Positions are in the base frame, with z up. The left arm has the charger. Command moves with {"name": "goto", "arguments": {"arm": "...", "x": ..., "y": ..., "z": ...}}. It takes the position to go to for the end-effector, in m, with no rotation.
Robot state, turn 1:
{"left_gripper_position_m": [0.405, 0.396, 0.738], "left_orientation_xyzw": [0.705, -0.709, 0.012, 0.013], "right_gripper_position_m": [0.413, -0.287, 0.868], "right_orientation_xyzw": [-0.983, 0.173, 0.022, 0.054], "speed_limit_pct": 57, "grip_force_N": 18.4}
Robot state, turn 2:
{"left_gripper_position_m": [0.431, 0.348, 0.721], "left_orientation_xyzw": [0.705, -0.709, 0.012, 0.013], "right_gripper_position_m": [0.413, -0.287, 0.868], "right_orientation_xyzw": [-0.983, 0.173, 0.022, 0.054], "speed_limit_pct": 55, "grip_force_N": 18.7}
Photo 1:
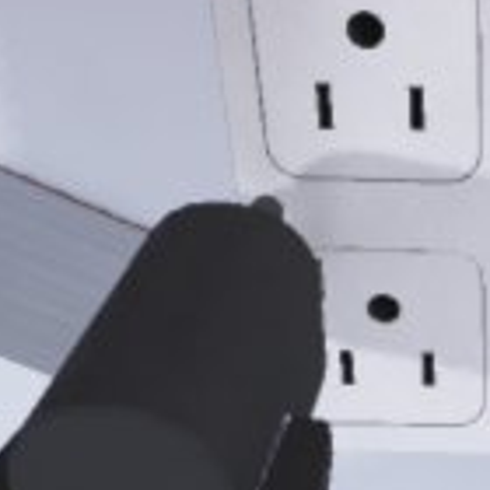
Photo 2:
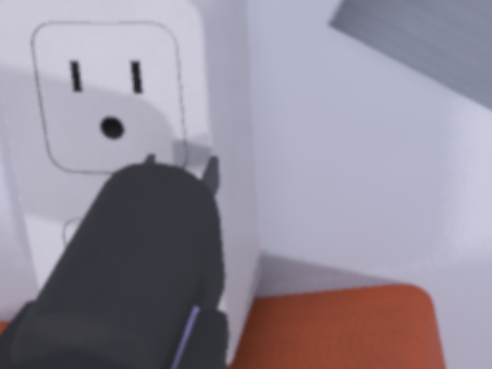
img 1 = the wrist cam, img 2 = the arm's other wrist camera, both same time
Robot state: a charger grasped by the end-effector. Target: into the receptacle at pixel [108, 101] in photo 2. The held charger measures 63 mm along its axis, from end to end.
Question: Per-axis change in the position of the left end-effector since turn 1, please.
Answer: [0.026, -0.048, -0.017]
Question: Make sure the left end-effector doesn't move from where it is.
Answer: {"name": "goto", "arguments": {"arm": "left", "x": 0.431, "y": 0.348, "z": 0.721}}
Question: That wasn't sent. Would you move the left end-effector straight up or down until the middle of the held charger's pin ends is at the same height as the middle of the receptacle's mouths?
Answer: {"name": "goto", "arguments": {"arm": "left", "x": 0.431, "y": 0.348, "z": 0.719}}
